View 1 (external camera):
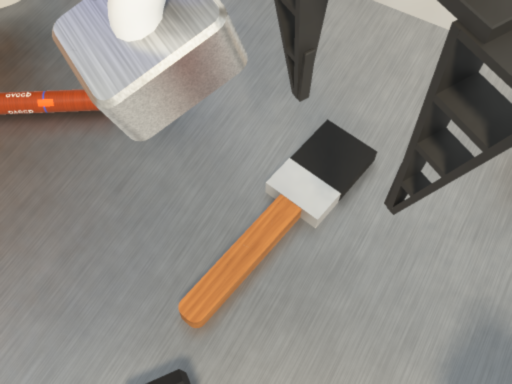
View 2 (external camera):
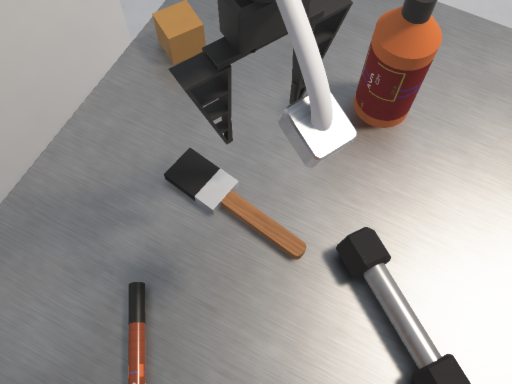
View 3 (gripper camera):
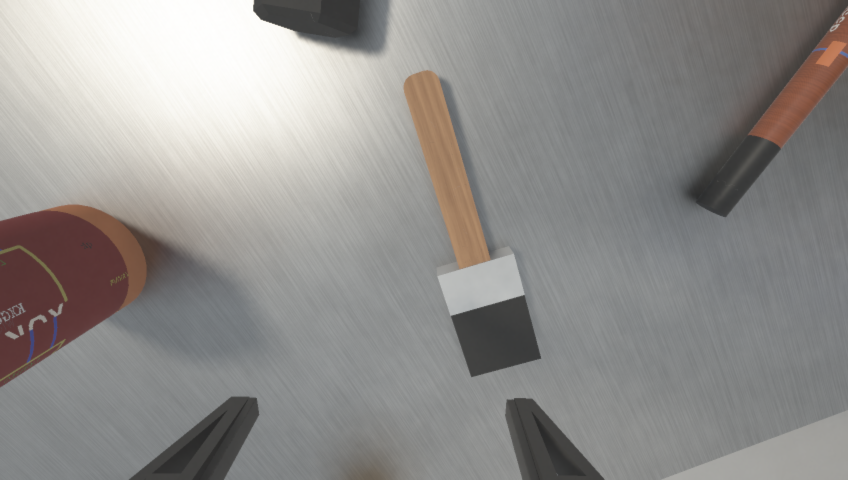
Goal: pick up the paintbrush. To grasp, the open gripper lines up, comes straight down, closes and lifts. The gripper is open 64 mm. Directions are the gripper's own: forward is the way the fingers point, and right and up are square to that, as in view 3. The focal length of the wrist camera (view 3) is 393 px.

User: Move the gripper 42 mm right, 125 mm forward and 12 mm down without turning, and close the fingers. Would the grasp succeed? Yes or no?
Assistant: Yes

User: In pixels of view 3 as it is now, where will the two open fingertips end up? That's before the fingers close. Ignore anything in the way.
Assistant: (422, 268) and (534, 269)
